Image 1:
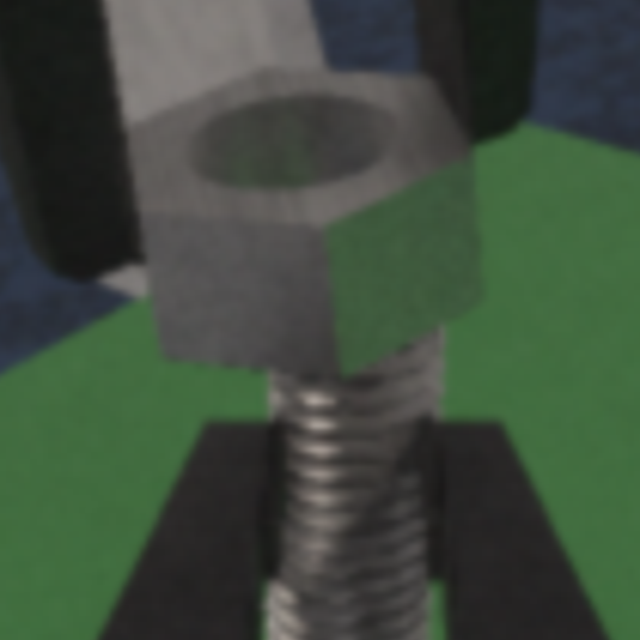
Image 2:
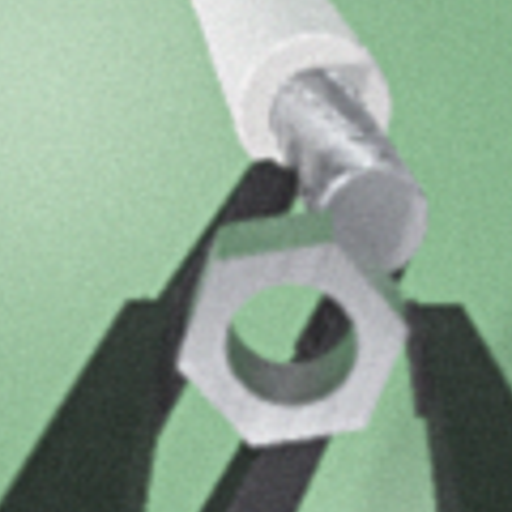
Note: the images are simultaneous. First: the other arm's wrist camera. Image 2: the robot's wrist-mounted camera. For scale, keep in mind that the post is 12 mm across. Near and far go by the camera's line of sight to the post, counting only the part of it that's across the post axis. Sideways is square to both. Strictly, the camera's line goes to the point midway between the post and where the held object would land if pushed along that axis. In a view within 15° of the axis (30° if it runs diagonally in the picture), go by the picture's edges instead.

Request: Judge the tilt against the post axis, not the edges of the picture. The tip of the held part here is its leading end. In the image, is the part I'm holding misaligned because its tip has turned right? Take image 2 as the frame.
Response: Yes
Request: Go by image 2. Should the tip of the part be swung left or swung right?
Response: It should be swung left.
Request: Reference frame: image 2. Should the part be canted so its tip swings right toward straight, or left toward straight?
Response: Left
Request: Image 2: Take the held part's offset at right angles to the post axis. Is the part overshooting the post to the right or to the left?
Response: left
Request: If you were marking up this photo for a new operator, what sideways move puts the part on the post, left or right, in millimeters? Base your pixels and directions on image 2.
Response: Right, 10.7 mm
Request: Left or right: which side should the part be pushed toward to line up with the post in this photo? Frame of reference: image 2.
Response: right
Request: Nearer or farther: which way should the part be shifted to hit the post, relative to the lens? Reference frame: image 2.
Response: Nearer
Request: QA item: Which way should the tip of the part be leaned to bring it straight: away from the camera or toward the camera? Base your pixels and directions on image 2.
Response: The tip should be leaned 3° toward the camera.
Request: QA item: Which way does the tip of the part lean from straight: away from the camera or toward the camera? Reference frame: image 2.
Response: The tip leans 3° away from the camera.
